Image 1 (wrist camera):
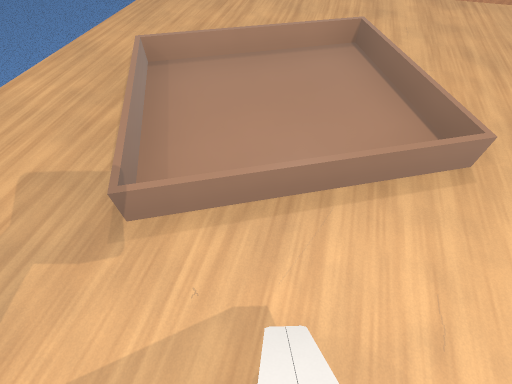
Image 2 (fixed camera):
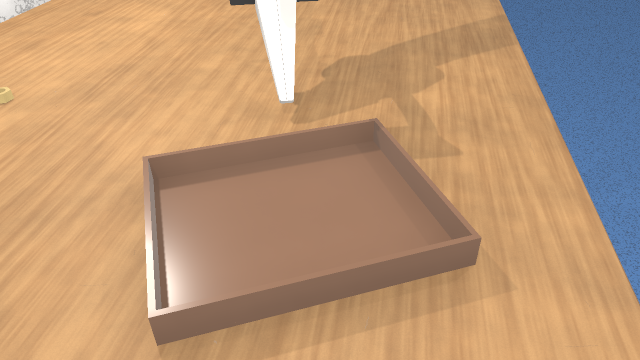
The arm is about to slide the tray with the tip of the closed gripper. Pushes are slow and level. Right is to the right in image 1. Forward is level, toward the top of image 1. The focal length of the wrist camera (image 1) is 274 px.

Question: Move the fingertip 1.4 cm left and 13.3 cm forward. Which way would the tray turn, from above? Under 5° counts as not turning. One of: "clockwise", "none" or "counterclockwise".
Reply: clockwise
